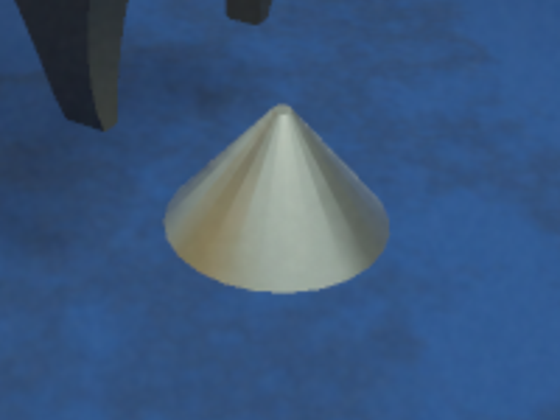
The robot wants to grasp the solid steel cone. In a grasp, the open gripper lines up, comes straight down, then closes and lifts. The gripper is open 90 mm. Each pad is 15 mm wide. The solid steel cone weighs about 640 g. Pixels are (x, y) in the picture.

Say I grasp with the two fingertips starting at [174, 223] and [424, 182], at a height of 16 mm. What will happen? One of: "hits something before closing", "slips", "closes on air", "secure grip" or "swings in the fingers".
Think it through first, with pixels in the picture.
Way in: clear.
The fingers overlap it by 24 mm from their tips.
They meet a corner or a slope.
That's too steep for friction to hold.
Answer: slips
